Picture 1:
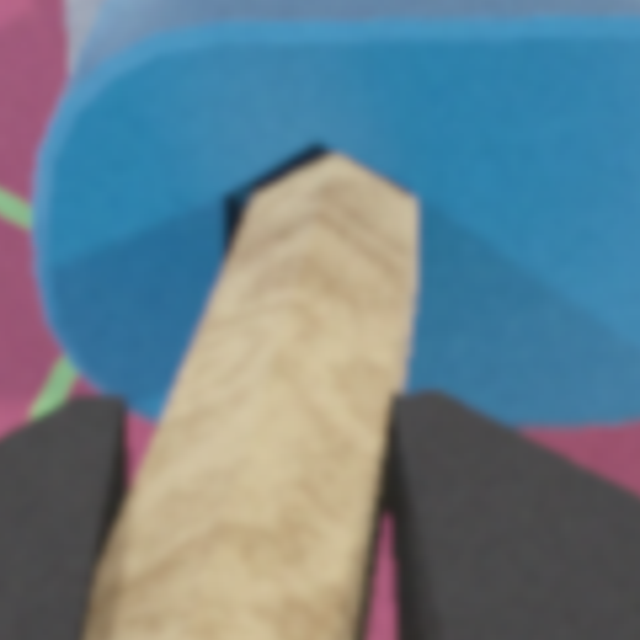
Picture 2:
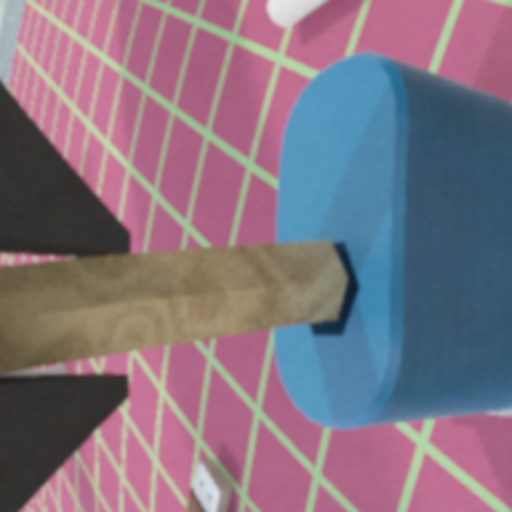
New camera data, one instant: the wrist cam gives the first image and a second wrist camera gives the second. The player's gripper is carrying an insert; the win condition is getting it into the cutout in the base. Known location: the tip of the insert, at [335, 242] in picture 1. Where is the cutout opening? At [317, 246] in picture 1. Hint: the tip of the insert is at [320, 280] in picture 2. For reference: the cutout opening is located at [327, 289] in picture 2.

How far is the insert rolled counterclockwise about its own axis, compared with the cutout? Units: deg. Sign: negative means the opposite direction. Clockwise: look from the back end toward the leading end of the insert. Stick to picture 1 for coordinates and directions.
0.0
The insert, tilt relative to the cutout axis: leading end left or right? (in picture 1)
Right
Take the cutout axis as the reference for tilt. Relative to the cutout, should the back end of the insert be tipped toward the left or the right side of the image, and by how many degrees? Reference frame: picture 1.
Toward the right side, 7.6 degrees
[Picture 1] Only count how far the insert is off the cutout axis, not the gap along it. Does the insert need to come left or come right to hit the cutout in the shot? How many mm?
Left, 1 mm
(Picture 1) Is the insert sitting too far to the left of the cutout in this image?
No
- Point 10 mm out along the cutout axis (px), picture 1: [323, 300]
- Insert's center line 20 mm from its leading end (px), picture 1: [303, 367]
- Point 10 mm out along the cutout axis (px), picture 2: [264, 285]
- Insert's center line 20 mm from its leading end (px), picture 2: [188, 295]
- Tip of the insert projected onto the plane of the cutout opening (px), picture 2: [325, 280]
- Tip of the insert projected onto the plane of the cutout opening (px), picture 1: [334, 238]
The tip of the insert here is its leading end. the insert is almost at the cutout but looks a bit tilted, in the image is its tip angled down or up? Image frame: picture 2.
its tip is angled up.
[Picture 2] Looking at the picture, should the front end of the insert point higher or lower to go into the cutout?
lower
